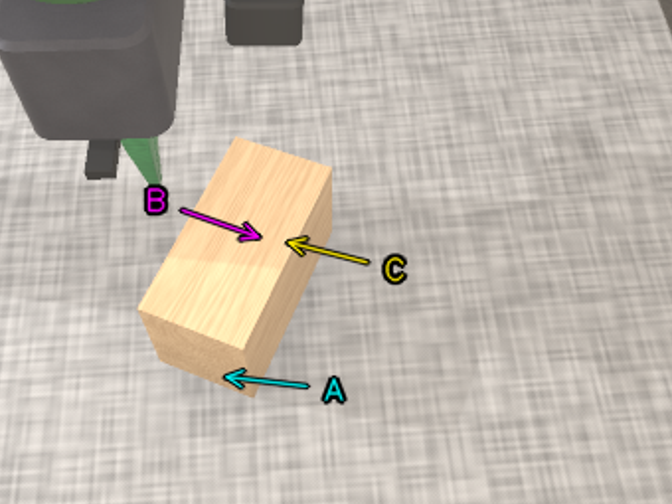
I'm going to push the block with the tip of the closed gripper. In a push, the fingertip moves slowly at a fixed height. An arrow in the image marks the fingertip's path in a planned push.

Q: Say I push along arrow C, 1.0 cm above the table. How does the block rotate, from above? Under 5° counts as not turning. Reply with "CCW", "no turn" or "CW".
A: CCW

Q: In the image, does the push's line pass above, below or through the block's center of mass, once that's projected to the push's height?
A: Above it

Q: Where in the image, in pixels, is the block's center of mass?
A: (244, 266)

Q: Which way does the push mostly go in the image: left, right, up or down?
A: left
